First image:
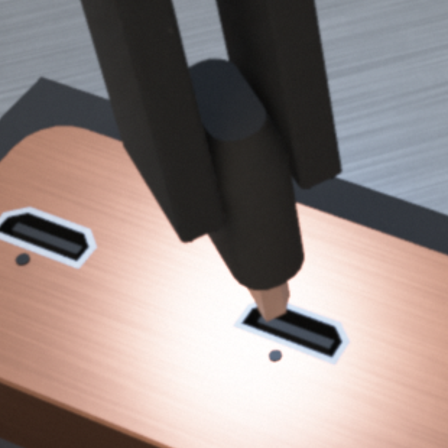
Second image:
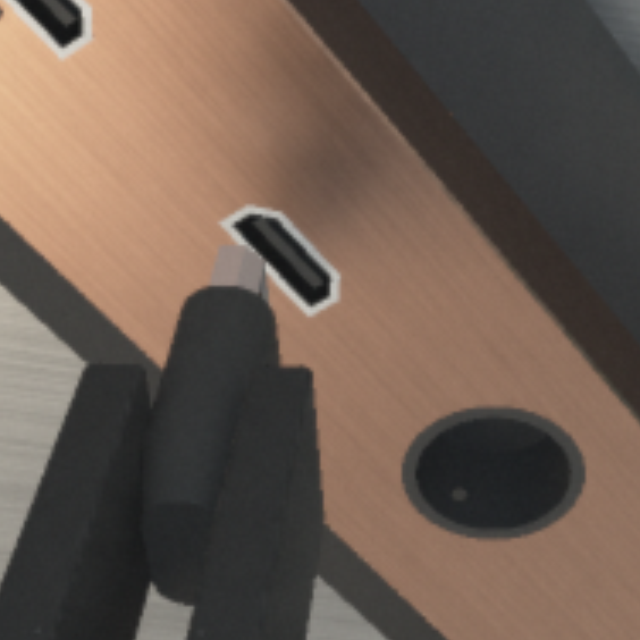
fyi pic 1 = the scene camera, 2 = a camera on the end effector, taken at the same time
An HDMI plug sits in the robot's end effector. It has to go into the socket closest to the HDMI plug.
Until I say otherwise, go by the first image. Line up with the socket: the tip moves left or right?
Right

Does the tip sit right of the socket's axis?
No

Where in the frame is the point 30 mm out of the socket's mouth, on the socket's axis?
(270, 180)

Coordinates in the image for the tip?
(259, 277)

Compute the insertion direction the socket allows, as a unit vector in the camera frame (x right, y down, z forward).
[-0.02, 0.74, 0.67]

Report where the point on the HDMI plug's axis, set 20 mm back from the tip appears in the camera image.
(239, 182)

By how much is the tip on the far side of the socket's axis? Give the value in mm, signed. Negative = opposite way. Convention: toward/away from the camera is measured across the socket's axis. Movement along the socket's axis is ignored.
1.5

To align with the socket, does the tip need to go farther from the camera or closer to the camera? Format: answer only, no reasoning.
Closer

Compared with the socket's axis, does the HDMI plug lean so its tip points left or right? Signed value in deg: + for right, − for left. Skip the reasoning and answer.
0.7

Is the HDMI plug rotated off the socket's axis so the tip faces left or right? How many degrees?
0.7° right

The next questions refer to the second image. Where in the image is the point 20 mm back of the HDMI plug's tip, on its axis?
(216, 430)

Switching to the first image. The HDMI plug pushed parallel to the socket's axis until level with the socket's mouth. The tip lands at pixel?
(268, 324)

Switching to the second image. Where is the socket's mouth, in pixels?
(287, 257)

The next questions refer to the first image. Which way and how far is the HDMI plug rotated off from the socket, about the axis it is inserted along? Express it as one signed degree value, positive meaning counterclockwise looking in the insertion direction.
-34.2°

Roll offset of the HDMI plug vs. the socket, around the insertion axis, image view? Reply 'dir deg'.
cw 34.2

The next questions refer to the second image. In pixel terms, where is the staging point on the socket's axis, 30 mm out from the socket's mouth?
(253, 442)

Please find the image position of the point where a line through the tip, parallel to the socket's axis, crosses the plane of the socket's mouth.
(260, 239)

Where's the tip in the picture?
(248, 295)

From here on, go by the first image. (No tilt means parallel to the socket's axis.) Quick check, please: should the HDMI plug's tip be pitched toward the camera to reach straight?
Yes

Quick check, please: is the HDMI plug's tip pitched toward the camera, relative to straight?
No

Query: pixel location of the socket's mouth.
(295, 327)

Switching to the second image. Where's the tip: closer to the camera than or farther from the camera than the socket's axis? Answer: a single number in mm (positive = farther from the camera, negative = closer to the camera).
-1.8

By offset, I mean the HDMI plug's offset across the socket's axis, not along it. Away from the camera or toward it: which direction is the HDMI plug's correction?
Away from the camera.
